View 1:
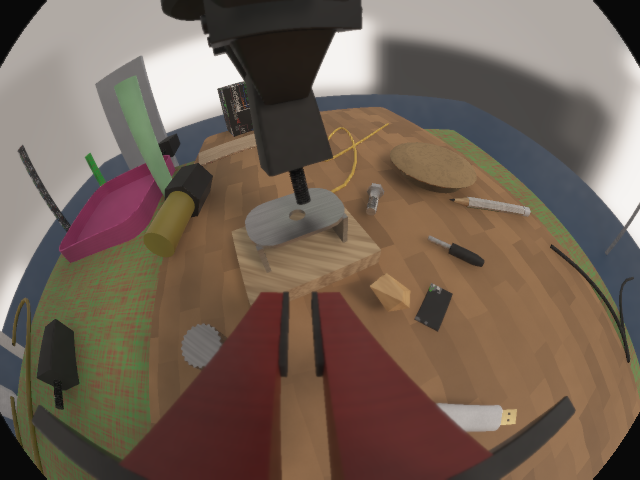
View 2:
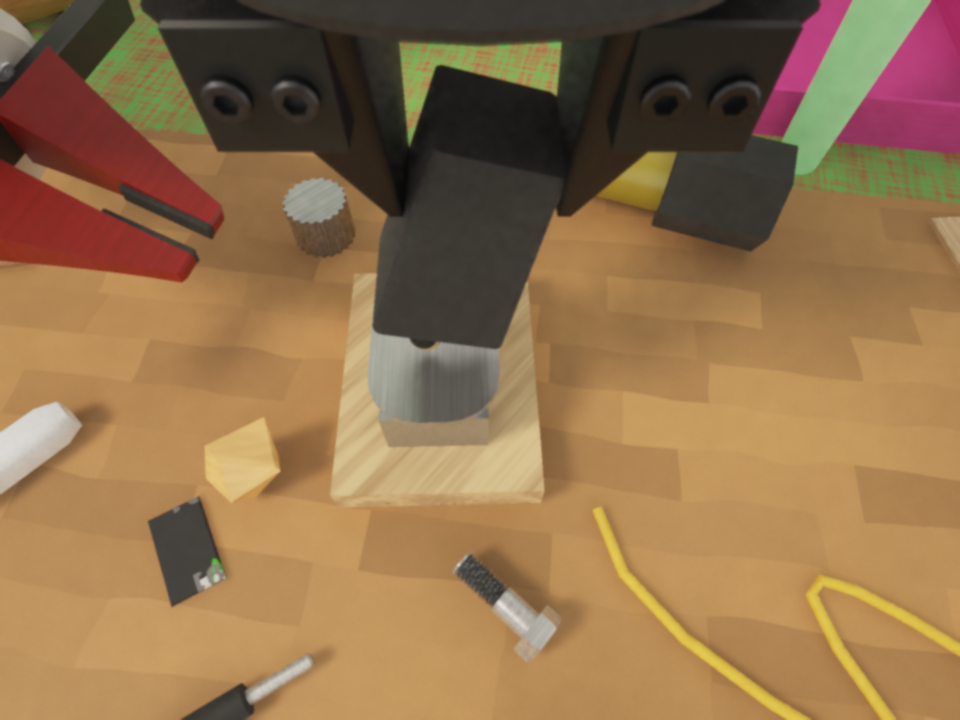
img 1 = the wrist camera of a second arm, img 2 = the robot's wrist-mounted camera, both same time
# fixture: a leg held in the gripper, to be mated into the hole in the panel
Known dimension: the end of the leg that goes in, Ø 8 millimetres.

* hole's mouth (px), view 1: [297, 214]
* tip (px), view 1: [303, 201]
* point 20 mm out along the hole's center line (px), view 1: [291, 184]
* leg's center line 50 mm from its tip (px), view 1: [281, 108]
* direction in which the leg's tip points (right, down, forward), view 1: [0.19, 0.82, 0.54]
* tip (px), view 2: [422, 337]
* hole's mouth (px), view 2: [426, 336]
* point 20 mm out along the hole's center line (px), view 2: [420, 295]
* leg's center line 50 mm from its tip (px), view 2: [469, 206]
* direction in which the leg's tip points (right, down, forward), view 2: [-0.27, 0.50, 0.82]
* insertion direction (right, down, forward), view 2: [0.00, 0.50, 0.87]
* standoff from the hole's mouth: 7.4 mm
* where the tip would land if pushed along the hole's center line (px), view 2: [424, 351]
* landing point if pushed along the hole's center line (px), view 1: [305, 212]
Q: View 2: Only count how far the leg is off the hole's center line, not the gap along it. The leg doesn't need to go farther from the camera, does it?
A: Yes, it does.
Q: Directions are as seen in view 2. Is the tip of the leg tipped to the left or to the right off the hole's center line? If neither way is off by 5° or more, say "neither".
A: left
